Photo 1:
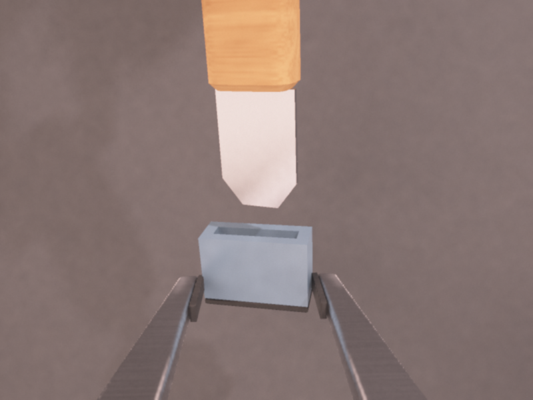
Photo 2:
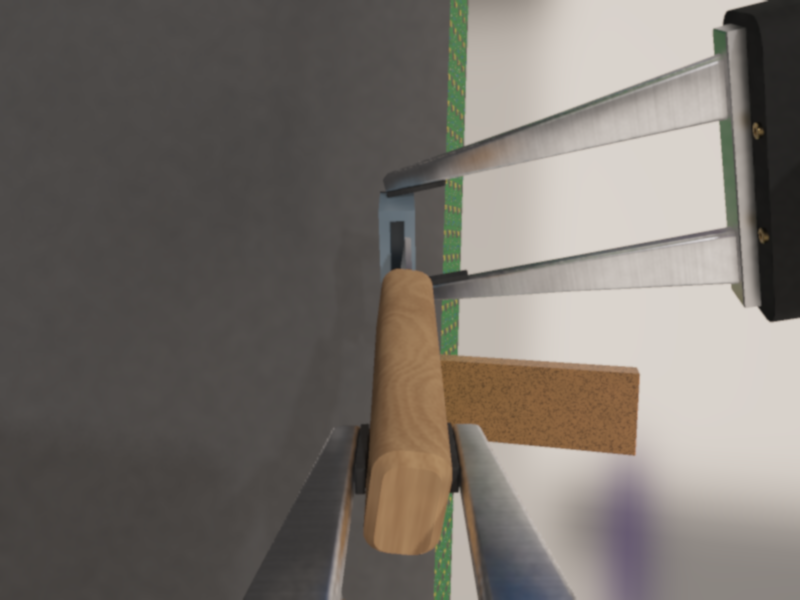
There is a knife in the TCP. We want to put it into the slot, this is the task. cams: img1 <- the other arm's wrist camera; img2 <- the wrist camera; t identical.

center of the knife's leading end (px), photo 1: (260, 205)
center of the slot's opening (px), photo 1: (256, 232)
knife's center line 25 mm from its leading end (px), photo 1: (256, 121)
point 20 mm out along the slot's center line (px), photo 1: (252, 170)
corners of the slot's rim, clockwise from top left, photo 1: (218, 226), (299, 231), (296, 238), (213, 233)
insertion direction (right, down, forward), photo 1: [0.04, 0.92, 0.38]
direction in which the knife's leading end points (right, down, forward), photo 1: [0.04, 0.92, 0.38]
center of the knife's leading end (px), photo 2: (403, 261)
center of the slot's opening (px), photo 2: (397, 256)
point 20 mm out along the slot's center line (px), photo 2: (397, 279)
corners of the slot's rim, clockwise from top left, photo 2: (389, 221), (404, 221), (405, 290), (391, 291)
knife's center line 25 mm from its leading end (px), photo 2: (403, 292)
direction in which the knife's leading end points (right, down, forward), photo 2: [0.00, -0.43, 0.90]
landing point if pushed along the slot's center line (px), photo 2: (402, 250)
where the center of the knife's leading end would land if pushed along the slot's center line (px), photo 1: (262, 235)

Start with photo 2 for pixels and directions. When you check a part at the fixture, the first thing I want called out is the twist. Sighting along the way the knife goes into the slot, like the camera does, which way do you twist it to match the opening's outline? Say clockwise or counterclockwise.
counterclockwise

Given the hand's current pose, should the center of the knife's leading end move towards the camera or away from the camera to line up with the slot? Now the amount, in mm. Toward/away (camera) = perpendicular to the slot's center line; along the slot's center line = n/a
2.4 mm away

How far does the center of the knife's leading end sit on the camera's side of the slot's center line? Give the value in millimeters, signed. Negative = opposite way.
2.4

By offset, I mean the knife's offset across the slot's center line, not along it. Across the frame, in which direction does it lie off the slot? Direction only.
right

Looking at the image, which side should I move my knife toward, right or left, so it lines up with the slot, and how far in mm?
Left, 1.9 mm

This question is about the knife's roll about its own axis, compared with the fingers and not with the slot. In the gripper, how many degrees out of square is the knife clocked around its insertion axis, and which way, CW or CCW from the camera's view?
8° CW

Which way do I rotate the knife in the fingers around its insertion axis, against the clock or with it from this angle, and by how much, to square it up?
Against the clock, 8°
